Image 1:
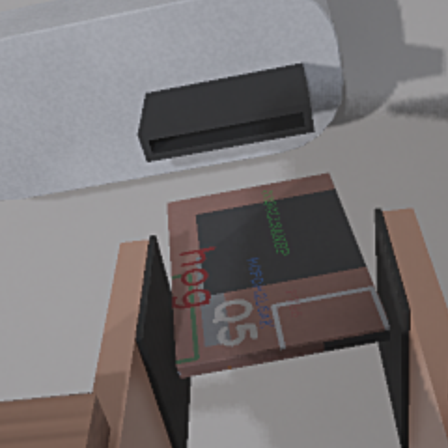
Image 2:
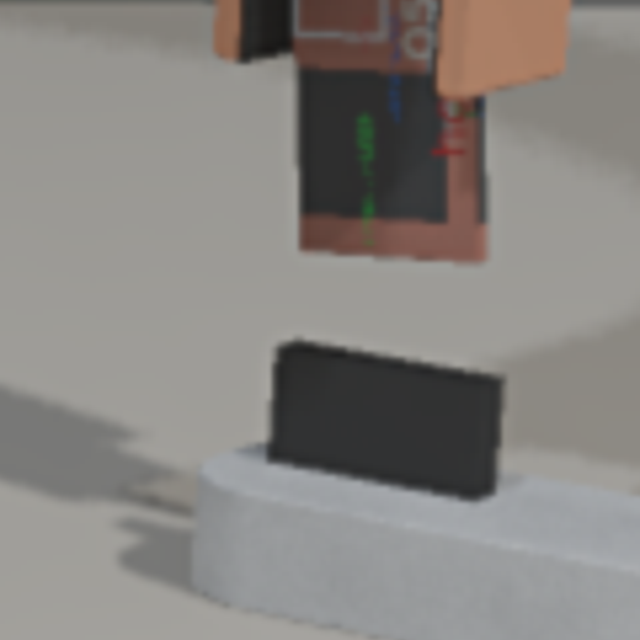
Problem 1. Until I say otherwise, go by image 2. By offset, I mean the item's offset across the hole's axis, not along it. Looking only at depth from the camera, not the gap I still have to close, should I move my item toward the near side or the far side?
Toward the near side.

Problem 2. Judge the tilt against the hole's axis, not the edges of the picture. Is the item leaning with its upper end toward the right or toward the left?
Its upper end is leaning toward the left.

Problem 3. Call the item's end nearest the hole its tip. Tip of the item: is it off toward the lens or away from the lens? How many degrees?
Toward the lens, 3°

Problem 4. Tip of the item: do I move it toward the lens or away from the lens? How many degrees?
Away from the lens, 3°
